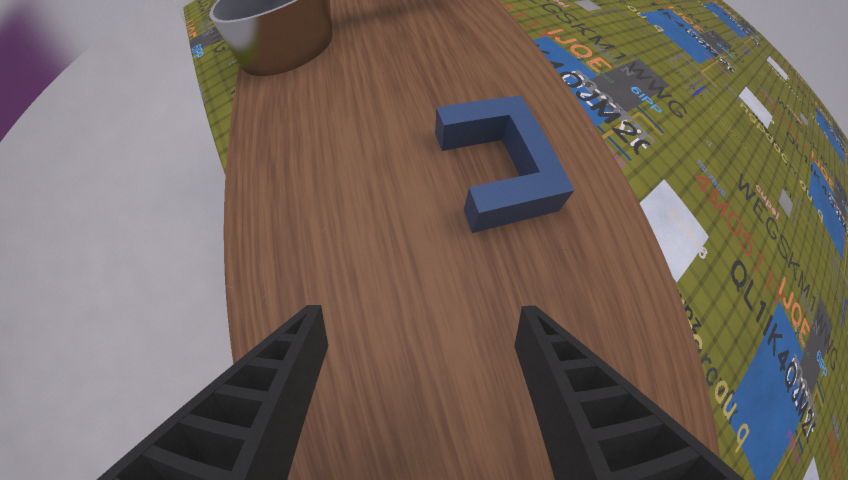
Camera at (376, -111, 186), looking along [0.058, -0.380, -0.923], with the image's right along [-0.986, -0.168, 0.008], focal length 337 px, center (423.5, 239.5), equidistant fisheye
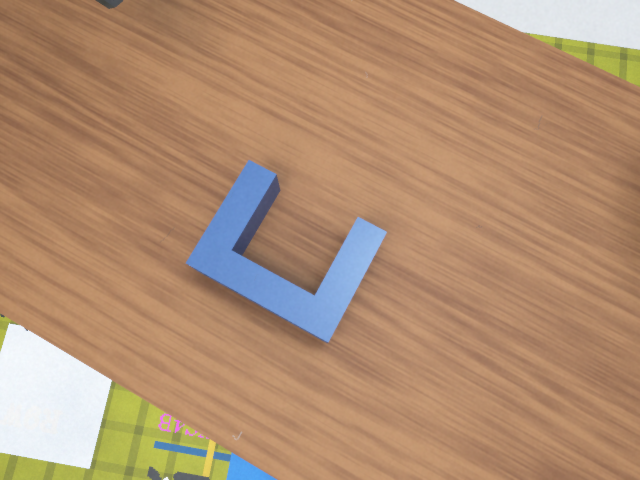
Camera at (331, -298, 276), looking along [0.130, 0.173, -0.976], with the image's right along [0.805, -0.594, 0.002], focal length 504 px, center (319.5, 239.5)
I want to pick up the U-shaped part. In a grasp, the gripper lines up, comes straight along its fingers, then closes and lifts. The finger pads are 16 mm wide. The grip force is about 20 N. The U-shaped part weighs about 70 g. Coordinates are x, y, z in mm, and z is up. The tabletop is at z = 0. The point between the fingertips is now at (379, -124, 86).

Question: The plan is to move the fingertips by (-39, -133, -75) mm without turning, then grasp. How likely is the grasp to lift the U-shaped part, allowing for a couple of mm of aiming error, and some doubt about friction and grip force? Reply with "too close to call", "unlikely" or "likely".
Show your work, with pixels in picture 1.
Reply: Open fingertips: (468, 148) and (552, 153)
Their height above the table: 11 mm
Way in: clear.
The fingers overlap it by 30 mm from their tips.
Width at the pads: 18 mm
Once gripped, the pads press on it head-on.
Weight: about 70 g
Center of mass: (508, 156)
The pads can hold that.
Answer: likely
